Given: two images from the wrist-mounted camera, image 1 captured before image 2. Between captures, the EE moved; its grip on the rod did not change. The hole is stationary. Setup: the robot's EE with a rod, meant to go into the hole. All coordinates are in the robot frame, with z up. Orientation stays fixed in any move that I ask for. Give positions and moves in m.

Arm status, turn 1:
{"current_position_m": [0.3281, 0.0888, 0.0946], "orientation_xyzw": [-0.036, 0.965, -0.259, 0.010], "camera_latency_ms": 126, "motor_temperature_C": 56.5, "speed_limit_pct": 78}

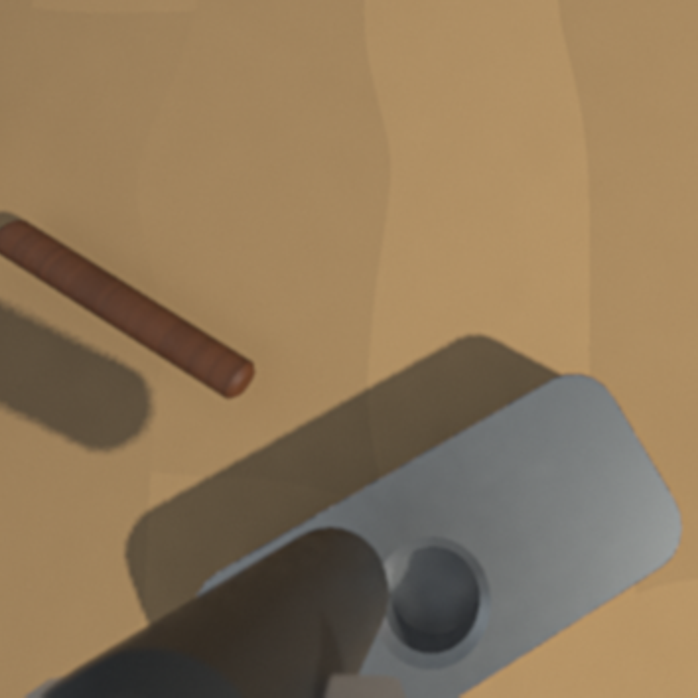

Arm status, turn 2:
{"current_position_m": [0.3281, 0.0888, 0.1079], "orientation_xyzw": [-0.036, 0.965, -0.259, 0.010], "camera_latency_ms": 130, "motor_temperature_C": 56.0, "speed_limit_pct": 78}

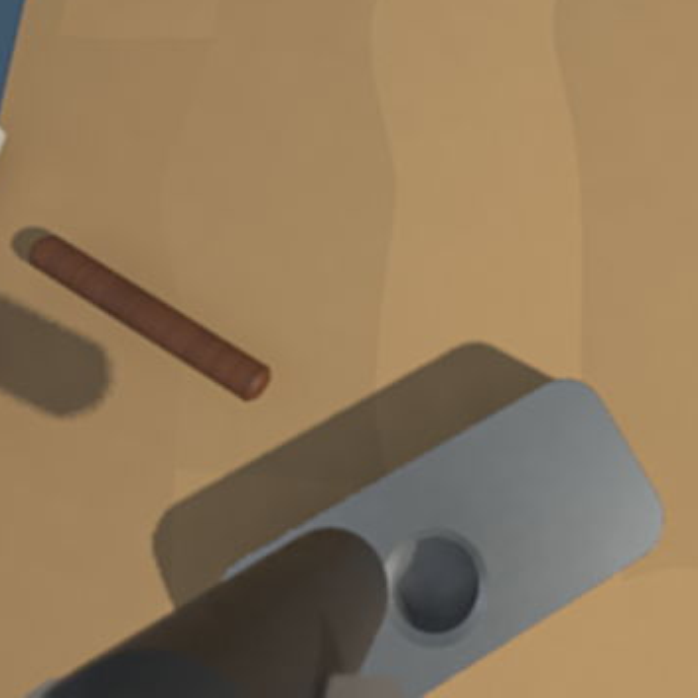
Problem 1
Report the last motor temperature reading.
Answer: 56.0 C

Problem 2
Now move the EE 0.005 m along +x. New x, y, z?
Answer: [0.3331, 0.0888, 0.1079]

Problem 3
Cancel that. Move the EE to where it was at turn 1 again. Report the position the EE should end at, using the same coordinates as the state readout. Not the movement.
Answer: [0.3281, 0.0888, 0.0946]
